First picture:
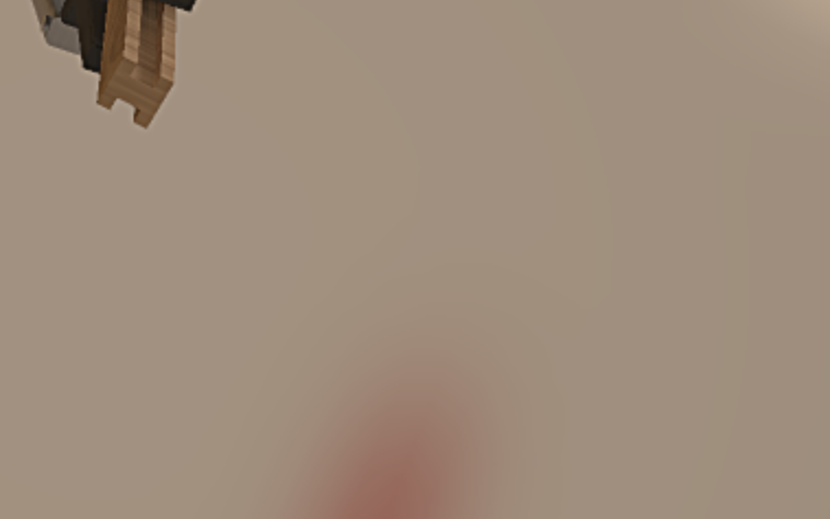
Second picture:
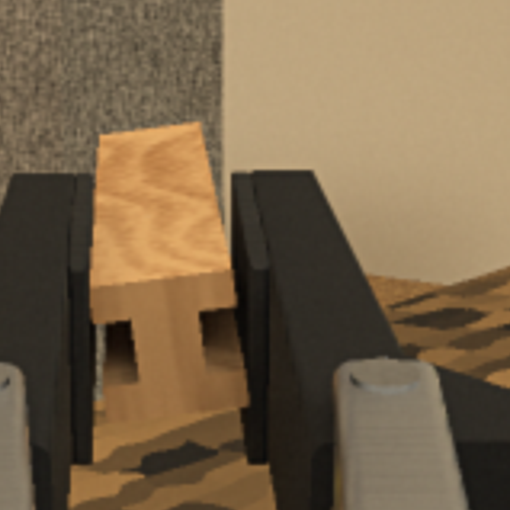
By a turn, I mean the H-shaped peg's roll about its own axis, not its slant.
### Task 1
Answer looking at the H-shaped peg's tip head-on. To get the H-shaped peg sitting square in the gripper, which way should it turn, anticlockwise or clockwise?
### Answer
anticlockwise
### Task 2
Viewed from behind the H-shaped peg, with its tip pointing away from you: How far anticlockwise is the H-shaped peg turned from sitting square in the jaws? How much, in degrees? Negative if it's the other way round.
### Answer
7
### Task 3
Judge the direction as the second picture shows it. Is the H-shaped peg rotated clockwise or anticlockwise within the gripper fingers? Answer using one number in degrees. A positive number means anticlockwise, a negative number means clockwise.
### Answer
7
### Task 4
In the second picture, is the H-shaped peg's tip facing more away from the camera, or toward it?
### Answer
away
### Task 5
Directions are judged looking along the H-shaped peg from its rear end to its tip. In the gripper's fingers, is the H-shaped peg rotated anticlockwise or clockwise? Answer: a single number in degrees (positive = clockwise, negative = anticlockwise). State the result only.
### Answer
-7
